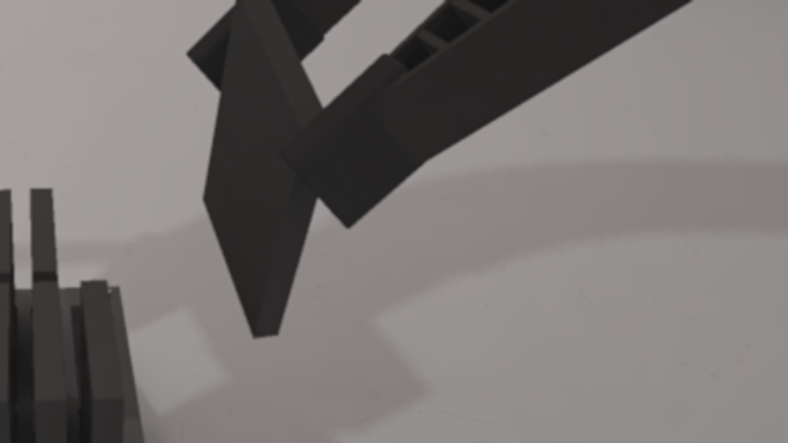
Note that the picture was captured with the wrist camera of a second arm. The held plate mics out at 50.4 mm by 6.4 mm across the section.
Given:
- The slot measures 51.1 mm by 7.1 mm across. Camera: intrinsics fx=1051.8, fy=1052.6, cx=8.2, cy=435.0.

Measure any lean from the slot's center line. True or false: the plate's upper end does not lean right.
false
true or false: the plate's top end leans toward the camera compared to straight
true
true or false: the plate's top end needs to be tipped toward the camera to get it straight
false
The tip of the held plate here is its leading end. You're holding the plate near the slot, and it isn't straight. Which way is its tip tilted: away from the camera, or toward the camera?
away
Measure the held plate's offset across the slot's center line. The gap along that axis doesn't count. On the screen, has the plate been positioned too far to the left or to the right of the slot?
It has been positioned too far to the right.
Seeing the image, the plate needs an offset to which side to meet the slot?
The left
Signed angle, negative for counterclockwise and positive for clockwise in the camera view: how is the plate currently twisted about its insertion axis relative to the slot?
-8°
